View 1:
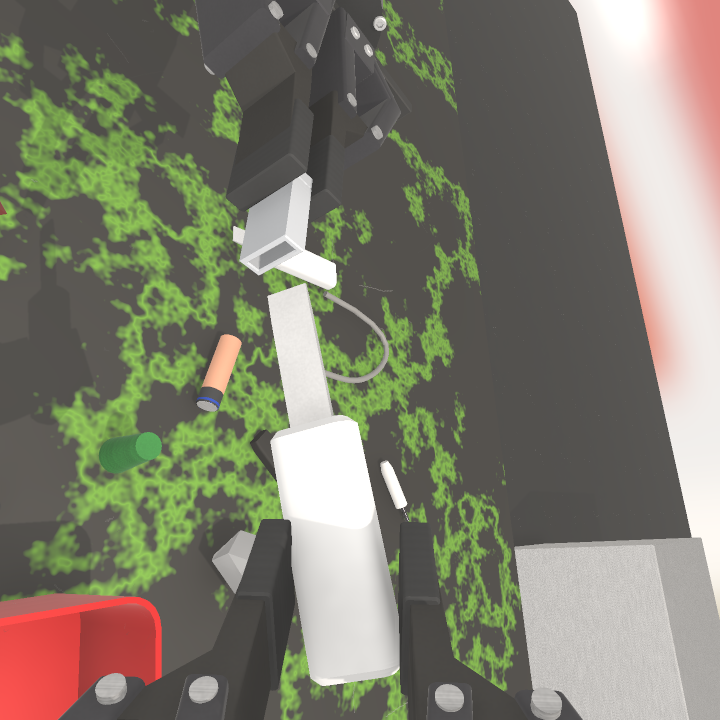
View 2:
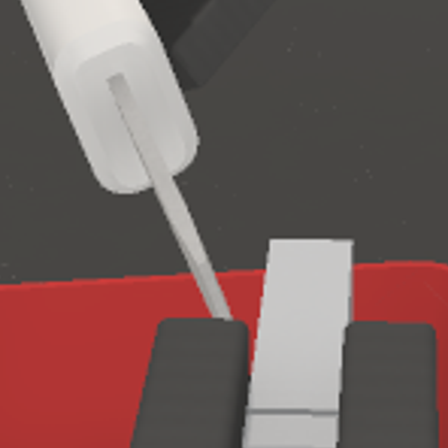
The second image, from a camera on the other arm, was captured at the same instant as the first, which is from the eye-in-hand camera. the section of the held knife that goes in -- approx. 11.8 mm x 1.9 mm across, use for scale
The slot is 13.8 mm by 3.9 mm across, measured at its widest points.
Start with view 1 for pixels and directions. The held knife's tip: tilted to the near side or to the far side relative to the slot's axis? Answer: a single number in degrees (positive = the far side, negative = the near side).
-14
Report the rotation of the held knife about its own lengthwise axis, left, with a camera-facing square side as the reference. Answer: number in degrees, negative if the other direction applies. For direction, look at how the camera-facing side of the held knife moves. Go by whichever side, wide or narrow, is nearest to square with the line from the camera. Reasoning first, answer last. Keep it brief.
Across its tip, its midline runs from (268, 296) to (305, 283)
Square to the camera, that would run from (265, 293) to (307, 286)
So it's rolled about 21° left
Answer: 21
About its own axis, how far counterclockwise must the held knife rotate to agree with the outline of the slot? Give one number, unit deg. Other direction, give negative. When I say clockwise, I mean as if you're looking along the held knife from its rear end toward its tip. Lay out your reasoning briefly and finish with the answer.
Across its tip, its midline runs from (268, 296) to (305, 283)
Matched to the slot, that would run from (271, 298) to (302, 281)
So it's rolled about 17° clockwise
Answer: 17
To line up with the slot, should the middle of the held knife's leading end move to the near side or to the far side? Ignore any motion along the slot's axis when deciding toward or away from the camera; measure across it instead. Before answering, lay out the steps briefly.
View 1: tip at (286, 290), slot at (271, 257)
View 2: tip at (221, 308), slot at (312, 317)
Let g be the gap along the axis, d the offset away from view 1's camera, and s the offset to the right in view 1
s ≈ 5.4 mm
In view 1 it looks 8.2 mm out along the axis: 0.75 g + 0.67 d - 0.02 s = 8.2
In view 2 it looks 0.1 mm out along the axis: 0.58 g - 0.66 d + 0.48 s = 0.1
Solving: g = 4.3 mm, d = 7.6 mm
Answer: near side
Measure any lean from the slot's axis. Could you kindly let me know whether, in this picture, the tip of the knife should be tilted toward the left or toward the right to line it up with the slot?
The tip should be tilted toward the right.
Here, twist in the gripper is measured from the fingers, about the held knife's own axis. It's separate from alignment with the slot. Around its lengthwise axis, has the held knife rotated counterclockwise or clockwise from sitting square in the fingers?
counterclockwise
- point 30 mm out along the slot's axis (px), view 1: (257, 349)
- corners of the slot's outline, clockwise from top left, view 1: (248, 263), (285, 242), (295, 250), (258, 270)
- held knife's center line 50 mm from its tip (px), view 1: (320, 468)
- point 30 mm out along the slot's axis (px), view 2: (327, 153)
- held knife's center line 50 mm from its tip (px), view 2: (110, 71)
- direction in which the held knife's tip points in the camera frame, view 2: [0.33, 0.34, -0.88]
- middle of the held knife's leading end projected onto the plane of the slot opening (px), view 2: (216, 336)
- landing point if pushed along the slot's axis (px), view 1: (288, 278)
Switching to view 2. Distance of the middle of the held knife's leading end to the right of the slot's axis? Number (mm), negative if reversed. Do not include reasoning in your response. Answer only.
-8.6
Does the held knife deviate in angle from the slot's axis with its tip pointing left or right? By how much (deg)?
right, 21°
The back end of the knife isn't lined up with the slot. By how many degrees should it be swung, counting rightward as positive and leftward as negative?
+21°
